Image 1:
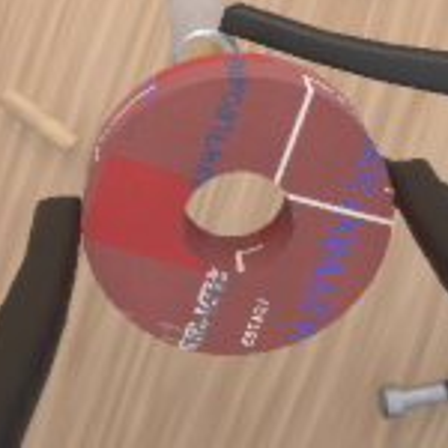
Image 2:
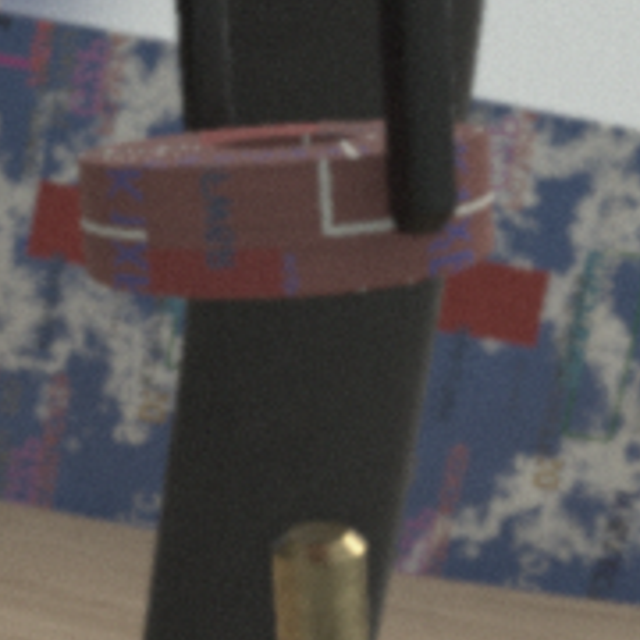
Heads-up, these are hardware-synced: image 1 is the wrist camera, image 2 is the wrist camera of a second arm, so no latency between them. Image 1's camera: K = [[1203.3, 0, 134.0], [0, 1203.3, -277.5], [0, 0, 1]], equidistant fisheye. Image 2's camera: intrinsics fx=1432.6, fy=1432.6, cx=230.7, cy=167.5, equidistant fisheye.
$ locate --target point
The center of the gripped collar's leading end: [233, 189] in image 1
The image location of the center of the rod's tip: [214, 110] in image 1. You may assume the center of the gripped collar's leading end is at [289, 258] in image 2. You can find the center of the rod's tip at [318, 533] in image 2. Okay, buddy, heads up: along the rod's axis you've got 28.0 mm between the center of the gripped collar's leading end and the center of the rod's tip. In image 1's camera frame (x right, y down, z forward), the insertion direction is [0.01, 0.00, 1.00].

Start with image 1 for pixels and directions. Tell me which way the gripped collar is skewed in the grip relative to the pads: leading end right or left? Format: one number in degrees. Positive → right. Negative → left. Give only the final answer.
1
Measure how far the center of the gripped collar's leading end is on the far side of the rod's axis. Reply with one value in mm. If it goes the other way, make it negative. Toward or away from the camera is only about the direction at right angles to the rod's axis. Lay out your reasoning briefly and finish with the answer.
Image 1: leading end at [233, 189], rod at [214, 110]
Image 2: leading end at [289, 258], rod at [318, 533]
Let g be the gap along the axis, d the offset away from image 1's camera, and s the offset to the right in image 1
s ≈ 0.7 mm
In image 1 it looks 10.8 mm out along the axis: 0.32 g + 0.95 d - 0.01 s = 10.8
In image 2 it looks 25.6 mm out along the axis: 0.93 g - 0.18 d - 0.31 s = 25.6
Solving: g = 28.1 mm, d = 1.9 mm
Answer: 1.9
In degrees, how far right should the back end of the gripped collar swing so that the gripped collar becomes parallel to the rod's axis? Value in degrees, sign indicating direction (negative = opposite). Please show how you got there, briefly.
Leading end at [233, 189]
10 mm back along its center line: [237, 219]
If it were straight, that would be at [238, 219]
The difference has a component of 0.5 px left
At about 8.23 px/mm, that's 0.5 / 8.23 = 0.1 mm
Its back end leans asin(0.1 / 10) = 1° that way, so its leading end points right
Answer: 1
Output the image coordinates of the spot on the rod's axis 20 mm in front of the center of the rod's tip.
[221, 156]
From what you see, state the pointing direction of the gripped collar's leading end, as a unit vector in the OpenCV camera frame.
[0.02, 0.00, 1.00]
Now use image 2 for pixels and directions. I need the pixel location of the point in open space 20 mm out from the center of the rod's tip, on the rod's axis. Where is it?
[307, 337]
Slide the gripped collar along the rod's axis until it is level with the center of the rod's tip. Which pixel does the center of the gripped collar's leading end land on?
[305, 539]
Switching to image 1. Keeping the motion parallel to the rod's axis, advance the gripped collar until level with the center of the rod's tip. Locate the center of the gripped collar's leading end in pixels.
[220, 120]
